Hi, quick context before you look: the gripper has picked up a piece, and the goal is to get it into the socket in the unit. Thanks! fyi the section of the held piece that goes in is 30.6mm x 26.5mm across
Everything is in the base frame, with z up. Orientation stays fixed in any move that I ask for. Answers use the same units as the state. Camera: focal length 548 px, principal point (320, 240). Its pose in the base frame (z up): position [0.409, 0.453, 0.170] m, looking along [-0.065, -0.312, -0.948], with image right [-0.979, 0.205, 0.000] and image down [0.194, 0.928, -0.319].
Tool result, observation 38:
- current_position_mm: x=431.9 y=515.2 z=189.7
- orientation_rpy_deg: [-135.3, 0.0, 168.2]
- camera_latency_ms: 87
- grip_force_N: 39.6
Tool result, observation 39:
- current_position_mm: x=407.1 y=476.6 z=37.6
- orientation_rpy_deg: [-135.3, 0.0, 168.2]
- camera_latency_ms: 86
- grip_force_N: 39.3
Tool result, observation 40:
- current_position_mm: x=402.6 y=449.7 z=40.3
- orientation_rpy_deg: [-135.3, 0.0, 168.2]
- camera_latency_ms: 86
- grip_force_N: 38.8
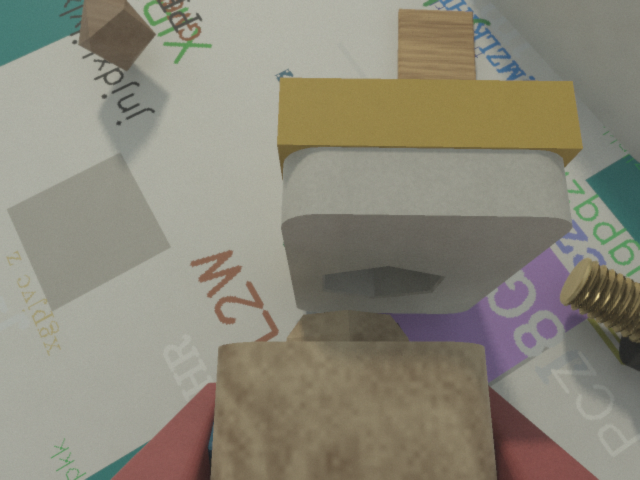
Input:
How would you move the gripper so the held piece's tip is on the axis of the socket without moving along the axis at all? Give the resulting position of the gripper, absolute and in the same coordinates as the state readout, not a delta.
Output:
x=394.3 y=451.6 z=38.4
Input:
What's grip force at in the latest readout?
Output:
38.8 N
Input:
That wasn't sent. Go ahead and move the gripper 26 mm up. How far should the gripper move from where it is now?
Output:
x=0.0 y=0.0 z=26.0
